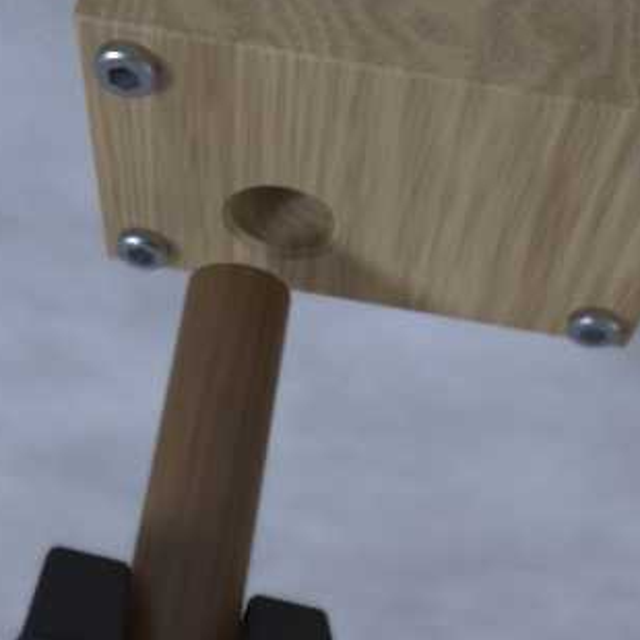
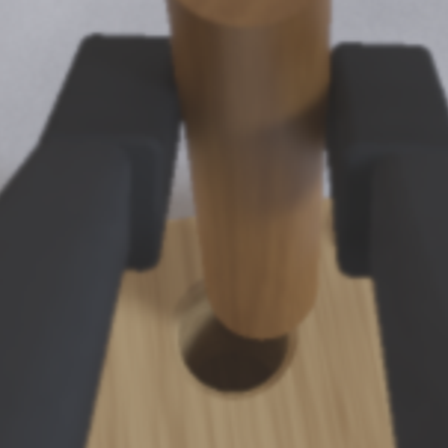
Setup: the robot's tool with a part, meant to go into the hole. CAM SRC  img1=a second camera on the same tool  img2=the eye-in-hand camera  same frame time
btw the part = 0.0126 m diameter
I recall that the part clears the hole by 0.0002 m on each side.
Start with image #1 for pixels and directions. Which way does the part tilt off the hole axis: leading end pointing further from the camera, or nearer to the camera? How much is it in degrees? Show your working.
Leading end at (239, 292)
30 mm back along its center line: (197, 525)
If it were straight, that would be at (187, 522)
The difference has a component of 0.9 px further from the camera
At about 3.33 px/mm, that's 0.9 / 3.33 = 0.3 mm
Its rear end leans asin(0.3 / 30) = 1° that way, so its leading end points nearer to the camera
Answer: 1 deg nearer
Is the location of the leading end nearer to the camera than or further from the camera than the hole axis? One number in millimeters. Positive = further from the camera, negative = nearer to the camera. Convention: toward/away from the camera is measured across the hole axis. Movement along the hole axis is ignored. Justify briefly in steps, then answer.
Image #1: leading end at (239, 292), hole at (281, 224)
Image #2: leading end at (262, 281), hole at (233, 332)
Let g be the gap along the axis, d the offset away from image #1's camera, and s the offset to the right in image #1
s ≈ -3.2 mm
In image #1 it looks 8.9 mm out along the axis: 0.82 g + 0.57 d + 0.01 s = 8.9
In image #2 it looks 5.3 mm out along the axis: 0.3 g + 0.95 d - 0.06 s = 5.3
Solving: g = 9.2 mm, d = 2.5 mm
Answer: 2.5
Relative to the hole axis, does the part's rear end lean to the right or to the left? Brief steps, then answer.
Leading end at (239, 292)
30 mm back along its center line: (197, 525)
If it were straight, that would be at (187, 522)
The difference has a component of 10.3 px to the right
At about 9.21 px/mm, that's 10.3 / 9.21 = 1.1 mm
Its rear end leans asin(1.1 / 30) = 2° that way, so its leading end points to the left
Answer: right
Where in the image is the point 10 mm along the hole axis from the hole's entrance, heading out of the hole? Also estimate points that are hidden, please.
(267, 293)
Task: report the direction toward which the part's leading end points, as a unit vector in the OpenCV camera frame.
[0.13, -0.89, 0.44]
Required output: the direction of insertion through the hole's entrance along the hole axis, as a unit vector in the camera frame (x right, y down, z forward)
[0.16, -0.88, 0.46]
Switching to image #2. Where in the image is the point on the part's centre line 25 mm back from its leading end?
(257, 187)
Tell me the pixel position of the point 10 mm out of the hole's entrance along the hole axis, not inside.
(234, 303)
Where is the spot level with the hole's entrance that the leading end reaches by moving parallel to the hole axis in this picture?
(260, 309)
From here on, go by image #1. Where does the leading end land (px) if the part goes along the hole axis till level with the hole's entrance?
(253, 229)
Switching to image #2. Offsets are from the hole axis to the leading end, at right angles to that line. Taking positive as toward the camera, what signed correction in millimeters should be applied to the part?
+2.8 mm
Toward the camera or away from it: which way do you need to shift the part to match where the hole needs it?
Toward
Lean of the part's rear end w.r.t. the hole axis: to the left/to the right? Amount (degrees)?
2 deg left
